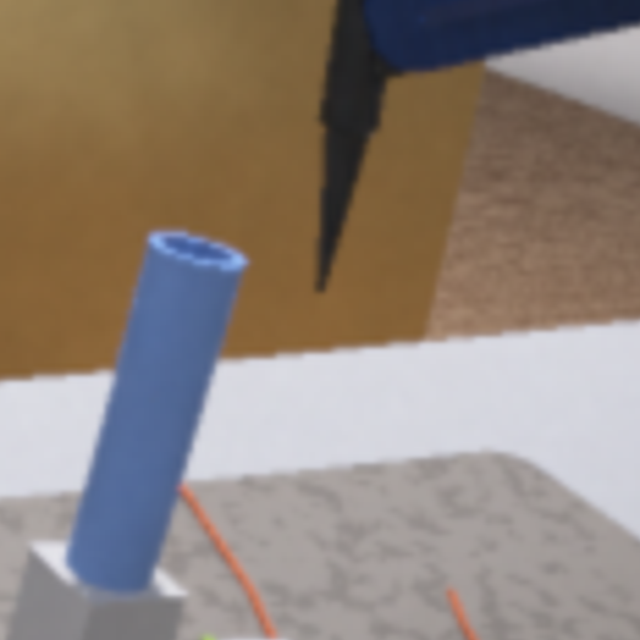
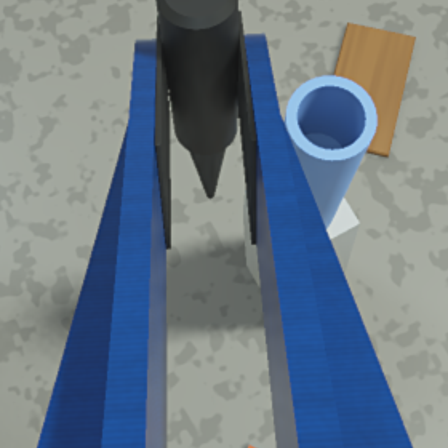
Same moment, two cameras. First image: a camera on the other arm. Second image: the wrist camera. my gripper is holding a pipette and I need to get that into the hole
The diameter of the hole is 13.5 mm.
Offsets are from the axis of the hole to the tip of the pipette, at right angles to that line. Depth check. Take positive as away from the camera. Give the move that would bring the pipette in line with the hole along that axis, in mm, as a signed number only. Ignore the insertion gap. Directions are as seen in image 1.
+18

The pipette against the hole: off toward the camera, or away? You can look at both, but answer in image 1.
toward the camera

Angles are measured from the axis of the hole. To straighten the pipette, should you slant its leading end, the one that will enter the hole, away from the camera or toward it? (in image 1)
toward

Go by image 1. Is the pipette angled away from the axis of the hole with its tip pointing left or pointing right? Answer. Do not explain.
right

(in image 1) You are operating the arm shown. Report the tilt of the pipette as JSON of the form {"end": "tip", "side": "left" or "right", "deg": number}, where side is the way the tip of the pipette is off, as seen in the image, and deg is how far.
{"end": "tip", "side": "right", "deg": 6}
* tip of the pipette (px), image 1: (319, 290)
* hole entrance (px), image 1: (197, 249)
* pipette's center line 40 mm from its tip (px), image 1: (360, 50)
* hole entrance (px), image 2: (331, 117)
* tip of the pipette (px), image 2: (210, 195)
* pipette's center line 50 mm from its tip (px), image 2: (200, 50)
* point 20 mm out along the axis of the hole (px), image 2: (345, 74)
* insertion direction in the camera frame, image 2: [0.01, 0.33, 0.95]
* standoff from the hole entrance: 3 mm
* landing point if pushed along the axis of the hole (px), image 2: (210, 199)
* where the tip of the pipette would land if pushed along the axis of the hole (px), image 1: (314, 309)
